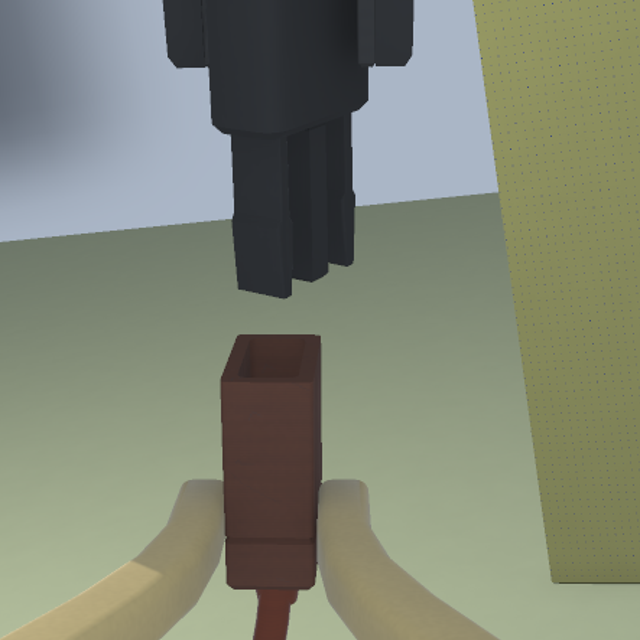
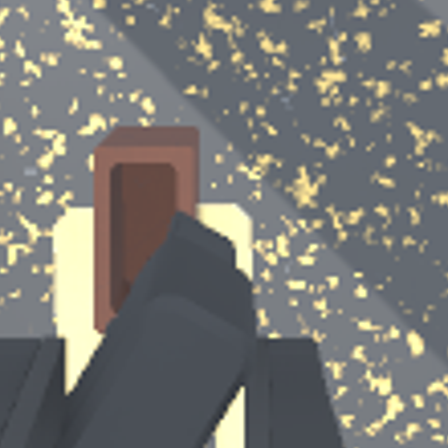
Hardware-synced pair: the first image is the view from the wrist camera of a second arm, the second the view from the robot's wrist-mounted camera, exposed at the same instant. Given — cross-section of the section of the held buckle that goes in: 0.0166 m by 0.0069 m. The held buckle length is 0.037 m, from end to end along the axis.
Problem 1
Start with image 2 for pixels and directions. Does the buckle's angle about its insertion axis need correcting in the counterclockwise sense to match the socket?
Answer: Yes.

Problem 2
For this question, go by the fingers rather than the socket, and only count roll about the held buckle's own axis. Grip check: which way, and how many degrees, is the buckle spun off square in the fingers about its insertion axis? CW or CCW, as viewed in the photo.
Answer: CW 31°

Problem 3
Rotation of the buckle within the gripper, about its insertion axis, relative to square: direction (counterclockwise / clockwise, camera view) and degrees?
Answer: clockwise, 31°

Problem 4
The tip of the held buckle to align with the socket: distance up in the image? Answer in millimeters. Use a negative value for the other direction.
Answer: 3

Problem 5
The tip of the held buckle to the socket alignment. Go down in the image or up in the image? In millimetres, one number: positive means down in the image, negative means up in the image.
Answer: -3

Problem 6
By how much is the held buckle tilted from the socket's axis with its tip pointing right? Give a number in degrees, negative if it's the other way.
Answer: 0

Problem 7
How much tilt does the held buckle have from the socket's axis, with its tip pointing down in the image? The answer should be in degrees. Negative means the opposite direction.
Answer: -6

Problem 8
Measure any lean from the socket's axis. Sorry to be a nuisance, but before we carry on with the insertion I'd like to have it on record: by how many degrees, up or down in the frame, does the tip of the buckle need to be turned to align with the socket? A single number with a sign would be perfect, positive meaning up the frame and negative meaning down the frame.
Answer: -6°
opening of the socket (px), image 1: (273, 357)
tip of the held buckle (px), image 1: (297, 275)
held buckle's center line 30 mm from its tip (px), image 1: (289, 21)
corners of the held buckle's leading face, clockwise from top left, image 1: (236, 288), (308, 254), (354, 263), (284, 299)
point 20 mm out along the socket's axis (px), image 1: (270, 198)
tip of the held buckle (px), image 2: (169, 286)
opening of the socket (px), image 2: (143, 240)
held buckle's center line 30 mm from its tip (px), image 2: (151, 394)
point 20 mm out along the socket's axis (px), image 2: (131, 273)
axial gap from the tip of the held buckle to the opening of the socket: 11 mm
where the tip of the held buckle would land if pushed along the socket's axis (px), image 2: (173, 266)
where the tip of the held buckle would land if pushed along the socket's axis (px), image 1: (298, 364)

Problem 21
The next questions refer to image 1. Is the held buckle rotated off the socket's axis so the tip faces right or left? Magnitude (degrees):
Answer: right, 1°

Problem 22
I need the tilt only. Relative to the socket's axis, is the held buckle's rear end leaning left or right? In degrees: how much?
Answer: left, 1°
